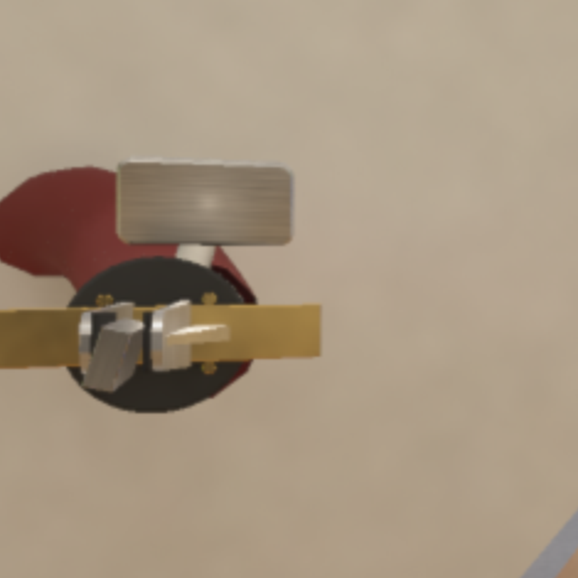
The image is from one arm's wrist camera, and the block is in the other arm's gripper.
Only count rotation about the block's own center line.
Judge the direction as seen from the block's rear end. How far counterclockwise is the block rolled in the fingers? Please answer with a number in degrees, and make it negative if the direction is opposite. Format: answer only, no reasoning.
16
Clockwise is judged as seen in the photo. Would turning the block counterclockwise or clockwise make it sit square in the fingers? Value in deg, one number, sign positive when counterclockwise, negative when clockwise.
16
